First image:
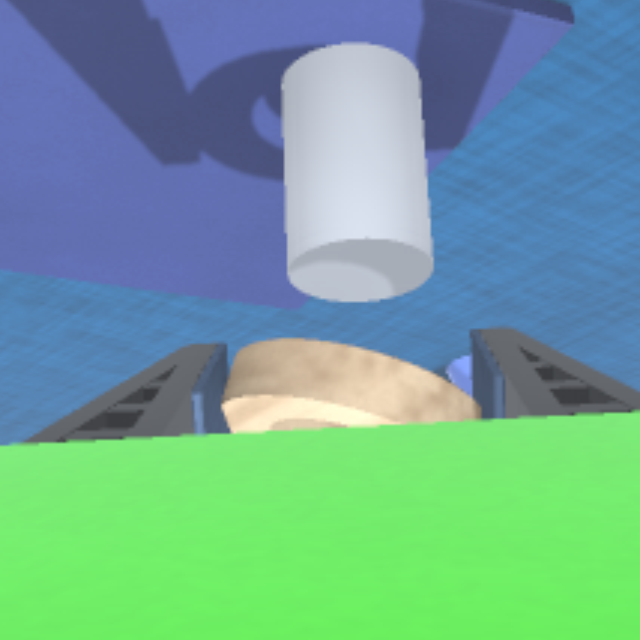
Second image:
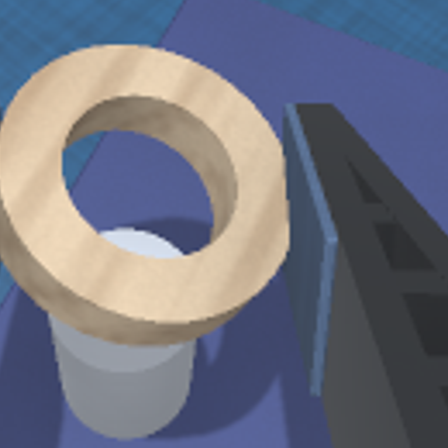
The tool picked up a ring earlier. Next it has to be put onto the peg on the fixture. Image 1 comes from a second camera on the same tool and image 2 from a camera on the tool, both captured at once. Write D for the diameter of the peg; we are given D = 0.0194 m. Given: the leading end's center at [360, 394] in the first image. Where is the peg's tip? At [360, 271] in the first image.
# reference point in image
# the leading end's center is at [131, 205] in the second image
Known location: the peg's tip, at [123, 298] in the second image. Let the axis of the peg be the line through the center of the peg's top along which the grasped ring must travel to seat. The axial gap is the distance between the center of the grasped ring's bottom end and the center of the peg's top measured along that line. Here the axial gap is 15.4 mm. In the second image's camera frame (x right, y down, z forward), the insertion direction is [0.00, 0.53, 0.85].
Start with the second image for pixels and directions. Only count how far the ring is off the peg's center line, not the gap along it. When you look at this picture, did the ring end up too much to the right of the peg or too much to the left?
right

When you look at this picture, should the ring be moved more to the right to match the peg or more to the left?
left

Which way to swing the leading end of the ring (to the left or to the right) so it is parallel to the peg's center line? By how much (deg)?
Right, 17 deg

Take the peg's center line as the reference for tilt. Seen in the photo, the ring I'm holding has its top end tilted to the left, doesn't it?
No

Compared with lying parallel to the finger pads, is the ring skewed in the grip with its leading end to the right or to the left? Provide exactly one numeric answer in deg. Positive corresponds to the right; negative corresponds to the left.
-17

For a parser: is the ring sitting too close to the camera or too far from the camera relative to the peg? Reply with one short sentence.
It is too far from the camera.
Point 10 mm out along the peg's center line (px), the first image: [364, 341]
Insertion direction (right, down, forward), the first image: [-0.05, -0.94, 0.35]
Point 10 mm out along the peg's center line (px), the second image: [123, 264]
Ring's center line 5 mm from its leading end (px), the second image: [144, 185]
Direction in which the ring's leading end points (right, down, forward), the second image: [-0.29, 0.50, 0.81]
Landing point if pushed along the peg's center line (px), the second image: [131, 261]
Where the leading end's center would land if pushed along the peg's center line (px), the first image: [354, 288]
